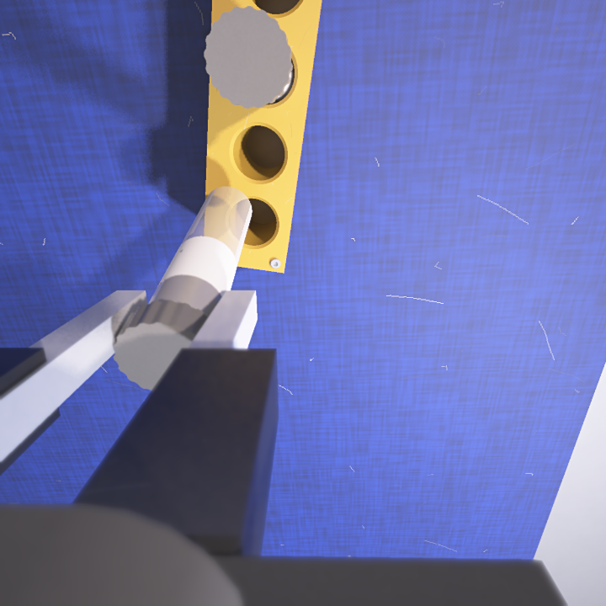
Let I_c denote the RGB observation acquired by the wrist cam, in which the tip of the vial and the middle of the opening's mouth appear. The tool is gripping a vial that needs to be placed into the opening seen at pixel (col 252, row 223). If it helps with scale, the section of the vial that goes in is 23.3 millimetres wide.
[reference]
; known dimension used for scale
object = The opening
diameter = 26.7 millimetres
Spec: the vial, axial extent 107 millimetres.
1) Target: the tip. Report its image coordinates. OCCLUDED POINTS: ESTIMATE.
[229, 208]
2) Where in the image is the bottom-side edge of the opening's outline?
[253, 246]
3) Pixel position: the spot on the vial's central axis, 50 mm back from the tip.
[208, 258]
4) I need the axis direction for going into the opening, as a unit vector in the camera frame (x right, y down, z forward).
[0.02, -0.45, 0.89]
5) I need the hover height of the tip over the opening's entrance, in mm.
15.5 mm
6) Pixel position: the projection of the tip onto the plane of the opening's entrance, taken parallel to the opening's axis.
[234, 201]
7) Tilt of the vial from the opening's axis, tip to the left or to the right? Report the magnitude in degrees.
0°
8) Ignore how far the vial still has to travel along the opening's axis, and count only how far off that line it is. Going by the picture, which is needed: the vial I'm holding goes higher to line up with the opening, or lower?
lower
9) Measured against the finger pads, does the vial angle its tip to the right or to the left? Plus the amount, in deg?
0°
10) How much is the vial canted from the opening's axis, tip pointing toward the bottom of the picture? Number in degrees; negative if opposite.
-10
